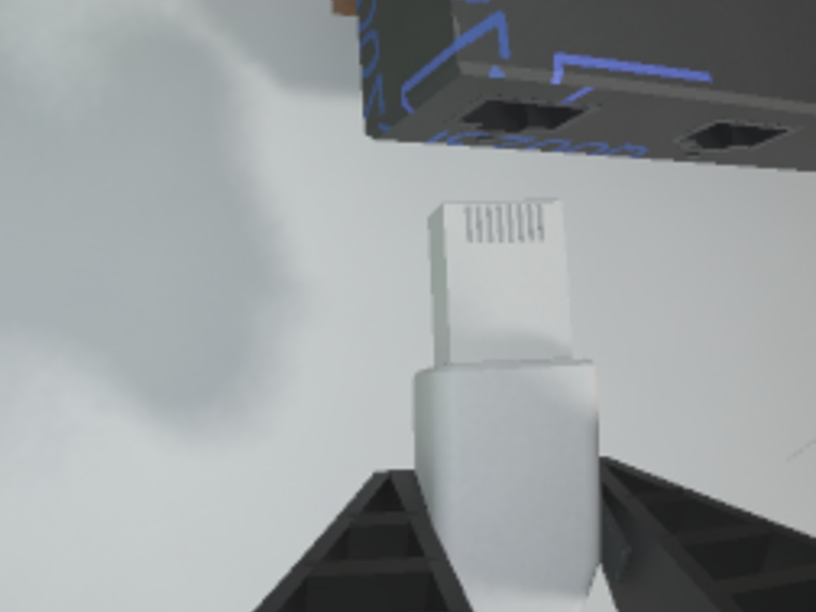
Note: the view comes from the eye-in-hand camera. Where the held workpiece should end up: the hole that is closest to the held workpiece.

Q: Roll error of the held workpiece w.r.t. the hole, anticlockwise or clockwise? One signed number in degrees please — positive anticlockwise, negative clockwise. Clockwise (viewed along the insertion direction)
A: +13
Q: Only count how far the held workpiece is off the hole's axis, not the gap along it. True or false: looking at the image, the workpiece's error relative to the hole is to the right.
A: False
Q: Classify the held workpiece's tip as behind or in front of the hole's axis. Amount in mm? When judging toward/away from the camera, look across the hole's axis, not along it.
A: in front, 7.8 mm
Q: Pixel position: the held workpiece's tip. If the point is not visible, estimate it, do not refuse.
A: [493, 207]
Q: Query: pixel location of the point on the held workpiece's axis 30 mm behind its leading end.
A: [506, 527]
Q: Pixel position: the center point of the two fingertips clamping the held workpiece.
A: [492, 481]
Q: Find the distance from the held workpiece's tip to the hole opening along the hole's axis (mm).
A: 11.3 mm
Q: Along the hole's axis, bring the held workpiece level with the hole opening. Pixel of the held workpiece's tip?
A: [483, 94]
